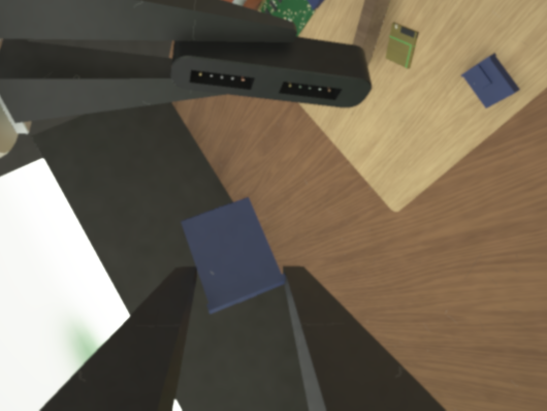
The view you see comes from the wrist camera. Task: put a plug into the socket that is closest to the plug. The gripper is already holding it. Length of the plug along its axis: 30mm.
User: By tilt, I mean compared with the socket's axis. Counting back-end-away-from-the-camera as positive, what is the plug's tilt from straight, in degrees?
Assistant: 2 degrees
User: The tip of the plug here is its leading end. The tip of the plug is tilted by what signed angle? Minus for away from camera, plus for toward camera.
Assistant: +2°
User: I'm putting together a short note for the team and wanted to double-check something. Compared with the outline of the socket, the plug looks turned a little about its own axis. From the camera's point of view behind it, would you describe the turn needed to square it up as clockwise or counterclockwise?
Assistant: Clockwise
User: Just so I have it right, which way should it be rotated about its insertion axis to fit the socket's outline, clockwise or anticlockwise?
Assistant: Clockwise
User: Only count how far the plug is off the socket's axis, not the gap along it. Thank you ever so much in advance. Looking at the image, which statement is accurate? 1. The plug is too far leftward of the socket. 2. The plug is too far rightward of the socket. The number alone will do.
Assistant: 1
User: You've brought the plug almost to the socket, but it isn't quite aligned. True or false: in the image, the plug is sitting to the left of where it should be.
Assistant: True
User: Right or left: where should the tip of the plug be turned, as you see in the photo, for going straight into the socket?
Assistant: right
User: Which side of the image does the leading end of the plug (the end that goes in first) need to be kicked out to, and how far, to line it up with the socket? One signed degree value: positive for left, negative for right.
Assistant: -21°
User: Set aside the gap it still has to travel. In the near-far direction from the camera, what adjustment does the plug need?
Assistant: Move it nearer the camera.
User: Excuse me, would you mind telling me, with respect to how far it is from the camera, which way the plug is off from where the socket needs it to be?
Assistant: Too far from the camera
